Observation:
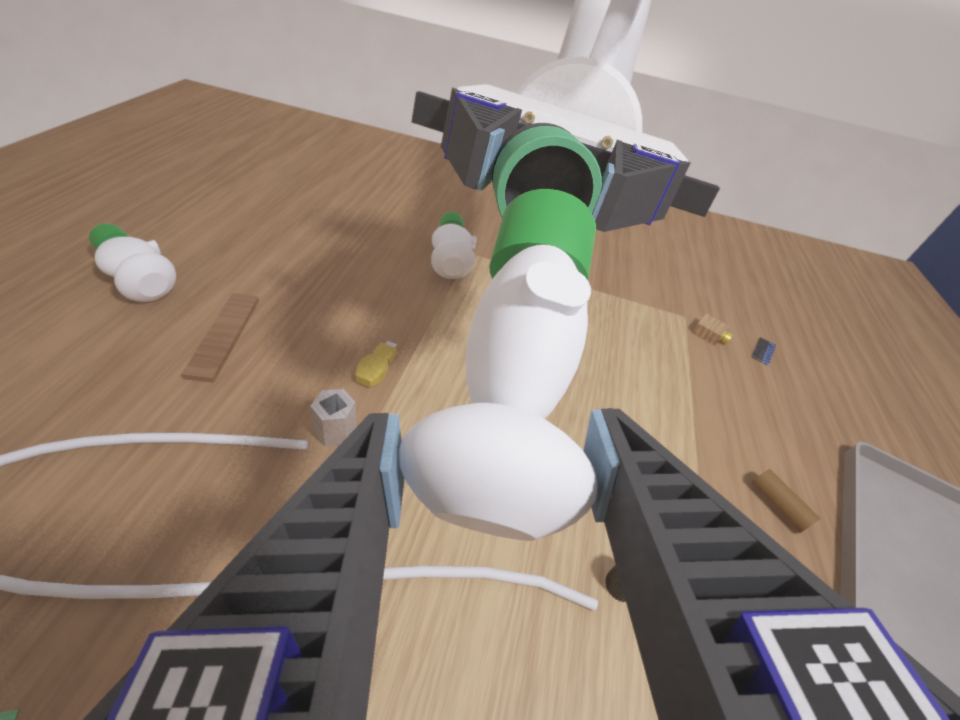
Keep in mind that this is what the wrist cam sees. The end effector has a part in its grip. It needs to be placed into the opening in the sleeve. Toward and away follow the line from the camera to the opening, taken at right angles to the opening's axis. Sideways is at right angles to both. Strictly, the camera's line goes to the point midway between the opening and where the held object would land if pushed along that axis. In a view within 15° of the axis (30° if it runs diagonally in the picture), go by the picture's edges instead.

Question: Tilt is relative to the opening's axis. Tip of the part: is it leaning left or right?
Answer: Right.
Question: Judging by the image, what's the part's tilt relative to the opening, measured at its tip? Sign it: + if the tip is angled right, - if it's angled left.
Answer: 27°
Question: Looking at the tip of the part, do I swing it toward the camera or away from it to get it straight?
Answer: Away
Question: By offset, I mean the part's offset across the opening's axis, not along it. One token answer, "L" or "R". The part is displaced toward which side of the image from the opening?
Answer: L
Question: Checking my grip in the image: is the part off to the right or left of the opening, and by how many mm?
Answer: Left, 4 mm
